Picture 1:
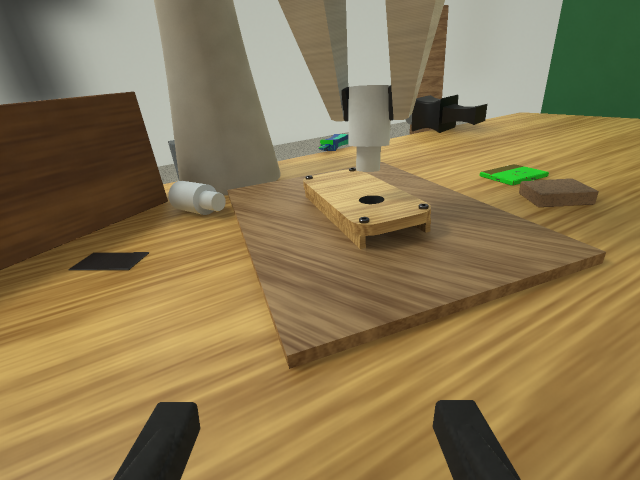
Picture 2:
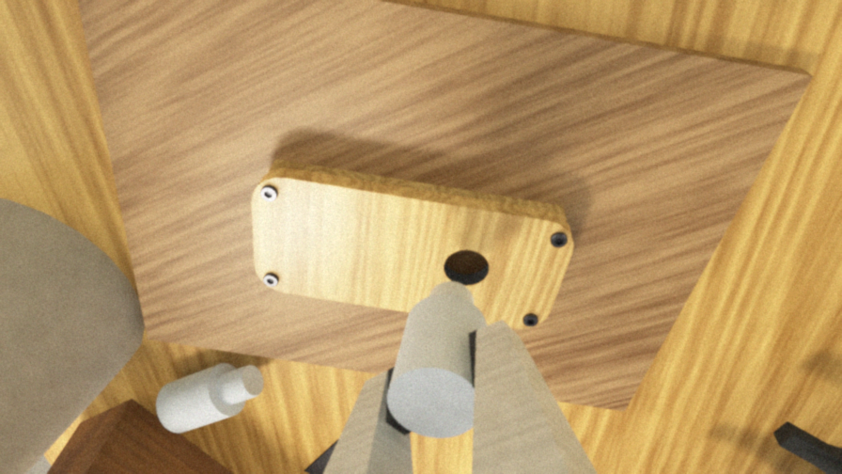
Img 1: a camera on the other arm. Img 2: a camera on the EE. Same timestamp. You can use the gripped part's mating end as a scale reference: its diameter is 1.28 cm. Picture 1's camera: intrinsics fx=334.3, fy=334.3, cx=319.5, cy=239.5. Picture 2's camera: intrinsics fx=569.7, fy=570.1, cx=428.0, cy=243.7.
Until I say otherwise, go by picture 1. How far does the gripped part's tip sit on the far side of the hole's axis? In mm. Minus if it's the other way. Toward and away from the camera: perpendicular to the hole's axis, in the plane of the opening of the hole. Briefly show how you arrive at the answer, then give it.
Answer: Picture 1: tip at (367, 170), hole at (371, 199)
Picture 2: tip at (451, 299), hole at (466, 268)
Let g be the gap along the axis, d the offset away from picture 1's camera, and s the offset to the right in picture 1
s ≈ -1.7 mm
In picture 1 it looks 15.9 mm out along the axis: 0.94 g + 0.35 d = 15.9
In picture 2 it looks -4.1 mm across the axis (right is positive): -0.8 d + 0.6 s = -4.1
Solving: g = 15.5 mm, d = 3.8 mm
Answer: 3.8
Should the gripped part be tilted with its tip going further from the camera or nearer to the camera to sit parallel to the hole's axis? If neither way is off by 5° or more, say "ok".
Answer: Further
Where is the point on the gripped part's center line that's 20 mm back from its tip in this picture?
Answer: (369, 131)
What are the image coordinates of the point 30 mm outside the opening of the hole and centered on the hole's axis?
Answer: (370, 144)
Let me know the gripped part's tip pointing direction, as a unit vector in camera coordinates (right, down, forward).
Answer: [0.02, 0.94, 0.35]
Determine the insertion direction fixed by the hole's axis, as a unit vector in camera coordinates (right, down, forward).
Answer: [0.09, 0.89, 0.45]
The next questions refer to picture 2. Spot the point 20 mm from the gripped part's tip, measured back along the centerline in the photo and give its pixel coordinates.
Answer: (444, 344)
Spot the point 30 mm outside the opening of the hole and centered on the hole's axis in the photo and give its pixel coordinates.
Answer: (464, 338)
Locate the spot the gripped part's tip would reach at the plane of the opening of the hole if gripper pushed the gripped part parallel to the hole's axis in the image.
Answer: (453, 265)
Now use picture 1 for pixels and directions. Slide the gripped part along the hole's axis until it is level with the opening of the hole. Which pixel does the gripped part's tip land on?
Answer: (368, 197)
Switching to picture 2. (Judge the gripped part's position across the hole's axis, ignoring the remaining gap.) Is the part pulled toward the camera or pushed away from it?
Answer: pulled
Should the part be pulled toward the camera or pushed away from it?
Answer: pushed
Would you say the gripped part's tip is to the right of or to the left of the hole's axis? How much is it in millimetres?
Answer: 4.1 mm left
